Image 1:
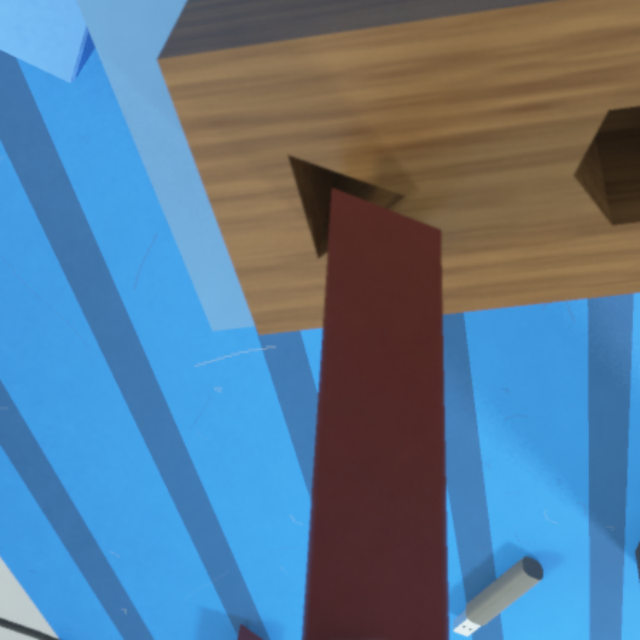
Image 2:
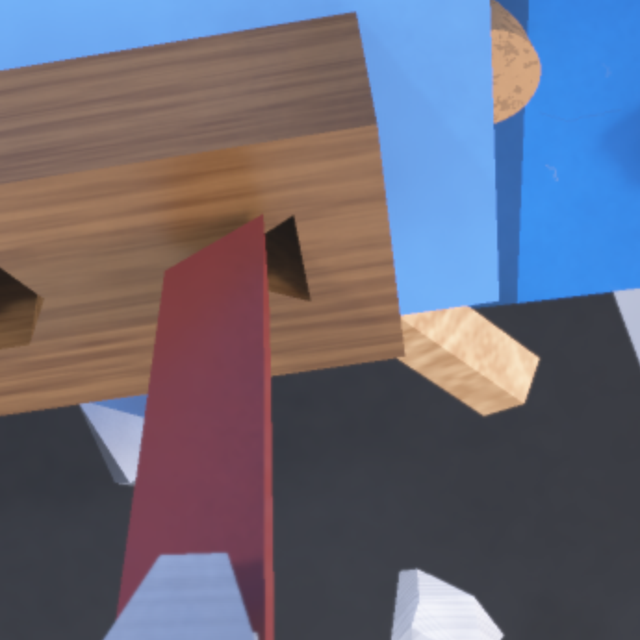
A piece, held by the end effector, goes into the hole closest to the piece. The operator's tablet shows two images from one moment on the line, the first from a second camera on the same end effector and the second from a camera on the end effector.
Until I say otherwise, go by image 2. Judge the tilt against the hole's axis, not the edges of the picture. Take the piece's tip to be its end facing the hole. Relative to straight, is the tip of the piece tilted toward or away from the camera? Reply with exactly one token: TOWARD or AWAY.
AWAY

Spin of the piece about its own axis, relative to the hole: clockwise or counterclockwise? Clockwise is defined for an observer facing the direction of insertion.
clockwise

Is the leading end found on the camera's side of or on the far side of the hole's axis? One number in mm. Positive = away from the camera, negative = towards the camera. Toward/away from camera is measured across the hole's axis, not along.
-2.3
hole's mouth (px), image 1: (337, 204)
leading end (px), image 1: (373, 231)
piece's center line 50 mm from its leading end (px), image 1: (362, 572)
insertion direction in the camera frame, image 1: [0.01, -0.72, 0.69]
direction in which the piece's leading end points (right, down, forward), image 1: [-0.02, -0.84, 0.54]
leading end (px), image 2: (232, 267)
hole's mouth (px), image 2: (269, 264)
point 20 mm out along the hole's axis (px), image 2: (275, 372)
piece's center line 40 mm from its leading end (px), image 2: (224, 463)
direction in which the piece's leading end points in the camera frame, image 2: [-0.03, -0.56, 0.83]
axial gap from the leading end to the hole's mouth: 2.8 mm
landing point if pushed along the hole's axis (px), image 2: (232, 253)
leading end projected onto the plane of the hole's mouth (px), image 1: (374, 220)
